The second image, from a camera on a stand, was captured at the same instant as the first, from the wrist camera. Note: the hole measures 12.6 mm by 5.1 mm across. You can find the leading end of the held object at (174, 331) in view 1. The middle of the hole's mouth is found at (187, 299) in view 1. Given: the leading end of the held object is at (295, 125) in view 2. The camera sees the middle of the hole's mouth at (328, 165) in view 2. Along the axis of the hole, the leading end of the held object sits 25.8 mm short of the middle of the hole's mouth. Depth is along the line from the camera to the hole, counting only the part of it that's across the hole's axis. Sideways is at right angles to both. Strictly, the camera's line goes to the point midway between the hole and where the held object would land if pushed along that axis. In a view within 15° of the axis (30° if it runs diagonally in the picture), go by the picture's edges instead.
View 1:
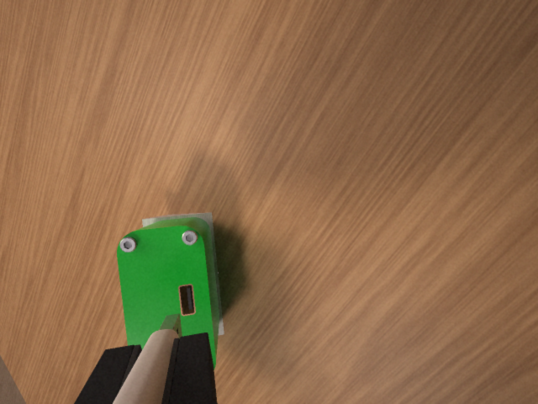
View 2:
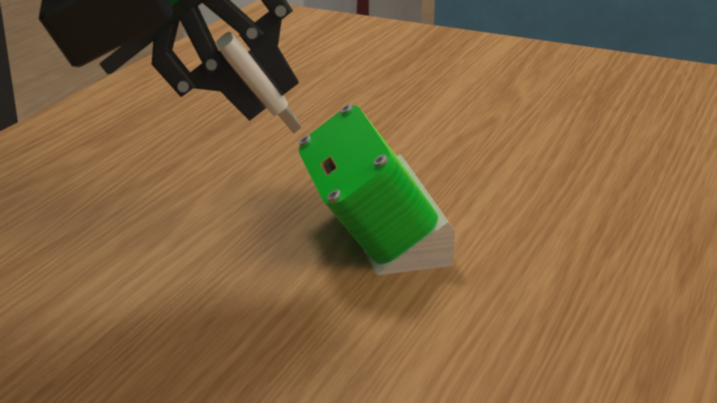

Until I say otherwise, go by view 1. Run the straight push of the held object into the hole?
Yes. It's lined up and straight, so guide it straight in.
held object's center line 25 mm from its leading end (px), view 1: (152, 387)
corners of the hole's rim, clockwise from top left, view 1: (179, 286), (191, 284), (194, 312), (182, 314)
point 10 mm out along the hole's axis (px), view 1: (182, 310)
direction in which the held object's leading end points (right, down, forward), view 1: [-0.15, -0.03, 0.99]
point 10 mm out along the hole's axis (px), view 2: (316, 150)
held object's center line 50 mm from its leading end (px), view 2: (224, 40)
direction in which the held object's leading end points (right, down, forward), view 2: [0.55, 0.67, 0.50]
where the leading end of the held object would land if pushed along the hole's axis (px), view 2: (328, 166)
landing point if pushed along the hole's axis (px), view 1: (187, 299)
